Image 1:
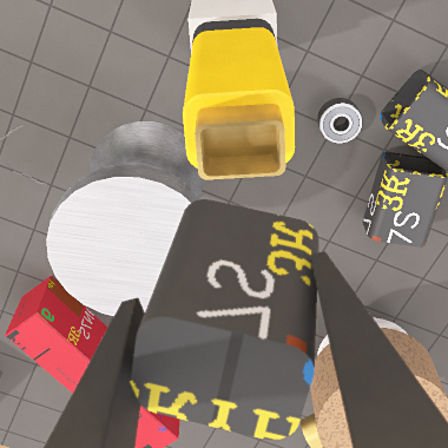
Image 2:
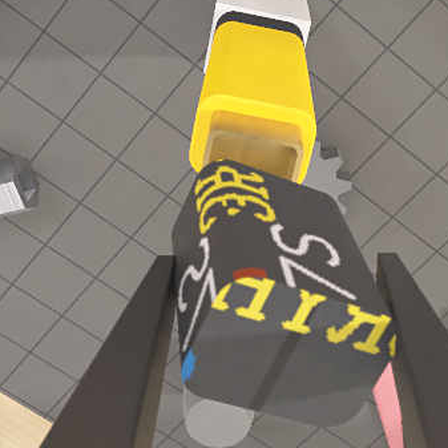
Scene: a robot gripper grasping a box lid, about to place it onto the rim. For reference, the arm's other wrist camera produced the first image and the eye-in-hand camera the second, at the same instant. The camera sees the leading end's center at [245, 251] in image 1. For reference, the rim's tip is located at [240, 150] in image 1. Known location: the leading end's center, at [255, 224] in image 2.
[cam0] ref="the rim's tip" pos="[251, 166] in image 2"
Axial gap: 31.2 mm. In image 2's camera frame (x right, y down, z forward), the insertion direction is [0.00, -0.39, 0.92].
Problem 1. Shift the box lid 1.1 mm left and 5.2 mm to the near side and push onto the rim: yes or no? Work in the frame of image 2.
No. That move goes the wrong way. Tilt the box lid's back end 9° left, pivoting on its leading end. Twist it 13° counterclockwise, as seen from its back end. Move the box lid 1.1 mm left and 5.2 mm to the far side. Then guide it straight on.
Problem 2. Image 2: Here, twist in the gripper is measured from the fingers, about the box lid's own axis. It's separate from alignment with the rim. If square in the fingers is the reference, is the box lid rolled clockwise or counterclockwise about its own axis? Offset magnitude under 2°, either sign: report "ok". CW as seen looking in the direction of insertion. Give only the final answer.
clockwise
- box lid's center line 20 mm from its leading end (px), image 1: [229, 326]
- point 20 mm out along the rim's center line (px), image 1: [243, 194]
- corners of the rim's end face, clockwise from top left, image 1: [194, 125], [284, 119], [285, 175], [198, 180]
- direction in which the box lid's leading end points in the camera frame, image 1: [0.15, -0.45, 0.88]
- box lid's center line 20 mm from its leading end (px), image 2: [277, 301]
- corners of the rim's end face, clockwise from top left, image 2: [209, 127], [306, 146], [291, 203], [197, 186]
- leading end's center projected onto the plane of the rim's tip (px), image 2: [258, 142]
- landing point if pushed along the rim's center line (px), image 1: [240, 173]
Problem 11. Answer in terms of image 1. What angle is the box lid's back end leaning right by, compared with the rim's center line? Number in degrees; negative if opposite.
-9
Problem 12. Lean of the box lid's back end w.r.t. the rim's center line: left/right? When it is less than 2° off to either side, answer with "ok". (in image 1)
left
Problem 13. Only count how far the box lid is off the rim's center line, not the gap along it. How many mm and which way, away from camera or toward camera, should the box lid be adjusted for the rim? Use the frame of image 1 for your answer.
5.3 mm toward the camera.
